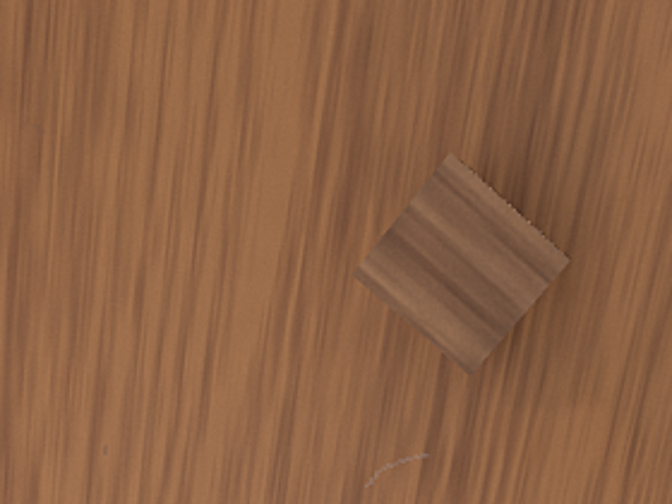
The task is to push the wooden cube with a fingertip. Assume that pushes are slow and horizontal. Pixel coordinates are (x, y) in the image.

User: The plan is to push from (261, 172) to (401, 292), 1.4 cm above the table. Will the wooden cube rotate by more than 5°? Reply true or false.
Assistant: true
